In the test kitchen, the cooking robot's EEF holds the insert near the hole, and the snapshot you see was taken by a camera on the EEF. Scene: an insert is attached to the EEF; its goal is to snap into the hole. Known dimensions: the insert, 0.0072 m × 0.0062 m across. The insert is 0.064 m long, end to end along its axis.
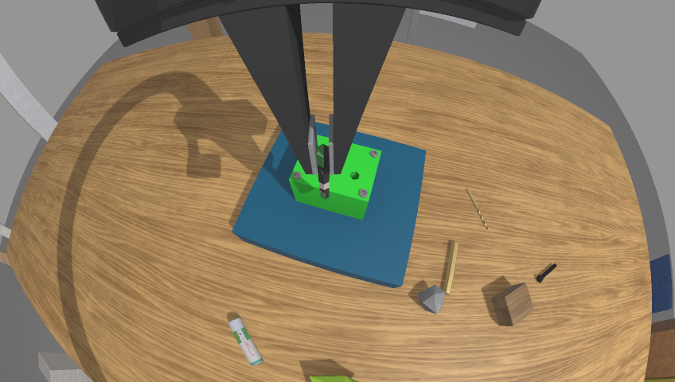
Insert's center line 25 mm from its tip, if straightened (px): [323, 177]
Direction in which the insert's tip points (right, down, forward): [-0.03, 0.34, 0.94]
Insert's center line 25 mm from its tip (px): [324, 181]
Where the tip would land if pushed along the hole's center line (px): [325, 203]
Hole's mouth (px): [354, 175]
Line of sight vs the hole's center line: 30°
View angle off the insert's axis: 19°
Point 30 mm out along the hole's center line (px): [357, 154]
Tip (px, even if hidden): [324, 195]
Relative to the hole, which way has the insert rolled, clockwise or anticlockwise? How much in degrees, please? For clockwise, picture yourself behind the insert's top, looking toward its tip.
Can't tell exactly from this view: somewhere between 12° anticlockwise and 43° anticlockwise. I'd look again from closer, or from another side.
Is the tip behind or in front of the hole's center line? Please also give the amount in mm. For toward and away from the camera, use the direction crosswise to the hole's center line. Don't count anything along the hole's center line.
In front, 26 mm
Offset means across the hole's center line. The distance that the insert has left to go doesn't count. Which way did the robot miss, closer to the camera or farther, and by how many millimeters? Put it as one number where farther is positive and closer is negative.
-26 mm
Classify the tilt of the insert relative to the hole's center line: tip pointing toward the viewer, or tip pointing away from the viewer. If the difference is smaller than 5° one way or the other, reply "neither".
Away
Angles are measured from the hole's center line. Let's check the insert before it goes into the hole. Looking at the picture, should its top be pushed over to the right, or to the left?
Left
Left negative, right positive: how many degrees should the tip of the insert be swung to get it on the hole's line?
2°
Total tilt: 6°
